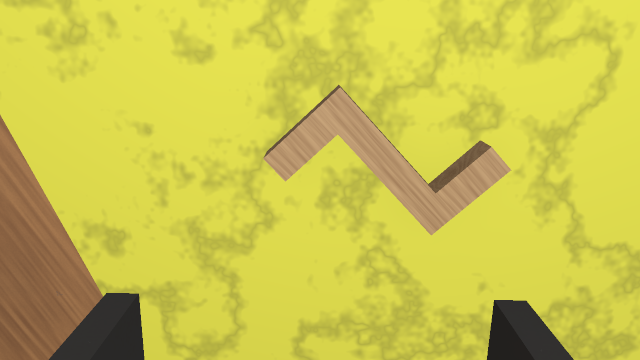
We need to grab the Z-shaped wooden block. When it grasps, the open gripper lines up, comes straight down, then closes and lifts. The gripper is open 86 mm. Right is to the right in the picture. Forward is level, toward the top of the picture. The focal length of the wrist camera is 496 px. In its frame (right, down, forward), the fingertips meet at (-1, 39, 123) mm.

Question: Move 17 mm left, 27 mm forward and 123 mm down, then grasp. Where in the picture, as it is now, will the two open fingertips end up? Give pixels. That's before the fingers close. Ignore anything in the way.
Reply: (191, 139) and (373, 143)

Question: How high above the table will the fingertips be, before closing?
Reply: 8 mm

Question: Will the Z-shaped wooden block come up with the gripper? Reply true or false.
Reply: false
